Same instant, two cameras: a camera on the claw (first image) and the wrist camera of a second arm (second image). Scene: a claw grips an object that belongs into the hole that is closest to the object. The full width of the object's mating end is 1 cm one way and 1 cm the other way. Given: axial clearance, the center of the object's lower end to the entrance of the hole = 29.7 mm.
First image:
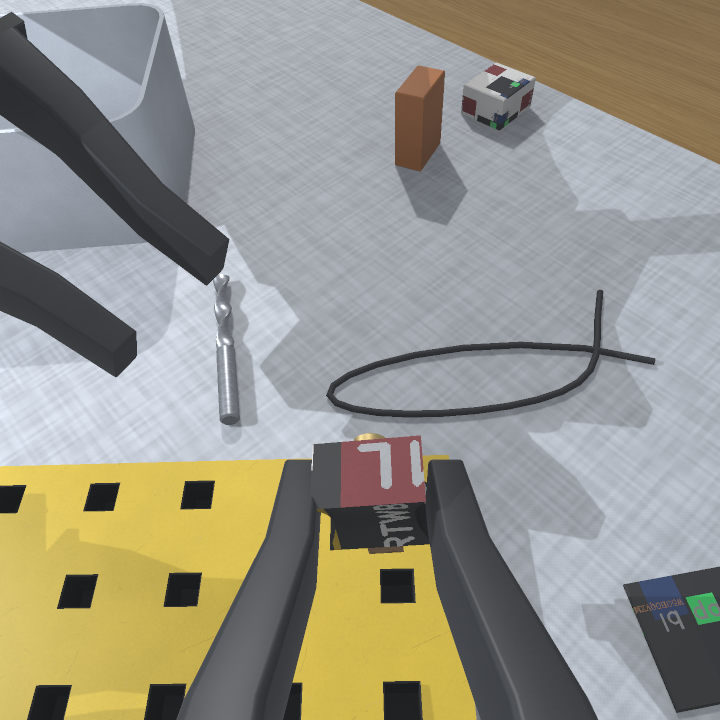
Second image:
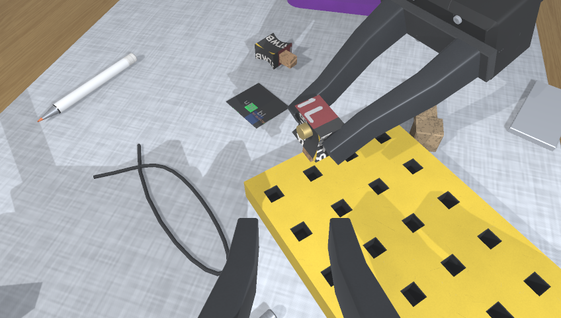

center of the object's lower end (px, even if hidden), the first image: [386, 537]
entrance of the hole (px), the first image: [397, 585]
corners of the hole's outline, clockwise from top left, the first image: [381, 570], [412, 569], [414, 601], [382, 602]
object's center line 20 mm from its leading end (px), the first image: [377, 508]
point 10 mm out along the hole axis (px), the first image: [397, 575]
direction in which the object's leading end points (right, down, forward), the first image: [0.16, 0.60, 0.78]
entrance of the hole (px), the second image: [312, 173]
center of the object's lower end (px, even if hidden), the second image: [312, 154]
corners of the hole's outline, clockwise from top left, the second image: [303, 171], [314, 165], [322, 175], [311, 181]
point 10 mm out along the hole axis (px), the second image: [313, 165]
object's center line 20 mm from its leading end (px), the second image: [315, 136]
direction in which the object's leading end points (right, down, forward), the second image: [-0.04, 0.54, 0.84]
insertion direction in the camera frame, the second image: [0.01, 0.62, 0.79]
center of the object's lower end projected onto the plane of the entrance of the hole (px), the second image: [310, 178]
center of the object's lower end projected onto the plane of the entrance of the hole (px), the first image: [387, 572]
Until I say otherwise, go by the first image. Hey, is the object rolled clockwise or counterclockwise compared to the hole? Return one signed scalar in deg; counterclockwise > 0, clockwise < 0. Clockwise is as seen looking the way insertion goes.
0
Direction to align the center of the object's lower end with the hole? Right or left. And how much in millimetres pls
3 mm right
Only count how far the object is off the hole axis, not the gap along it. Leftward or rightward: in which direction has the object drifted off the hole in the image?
Leftward
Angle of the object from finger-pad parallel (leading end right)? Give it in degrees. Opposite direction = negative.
9
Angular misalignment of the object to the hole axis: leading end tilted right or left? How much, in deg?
6° right
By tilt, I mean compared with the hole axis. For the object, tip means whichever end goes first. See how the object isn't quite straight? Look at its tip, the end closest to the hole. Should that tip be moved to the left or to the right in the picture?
Left
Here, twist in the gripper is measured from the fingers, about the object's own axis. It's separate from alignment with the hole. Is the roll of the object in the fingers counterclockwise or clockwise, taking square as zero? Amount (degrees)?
0°
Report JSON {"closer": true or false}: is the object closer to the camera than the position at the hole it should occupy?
{"closer": false}
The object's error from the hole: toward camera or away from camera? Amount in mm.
Away from camera, 4 mm.
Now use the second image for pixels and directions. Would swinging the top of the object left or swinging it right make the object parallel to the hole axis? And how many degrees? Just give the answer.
4° left
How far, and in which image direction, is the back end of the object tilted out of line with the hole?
4° to the right
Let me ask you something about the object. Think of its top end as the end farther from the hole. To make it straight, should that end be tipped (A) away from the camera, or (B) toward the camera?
A
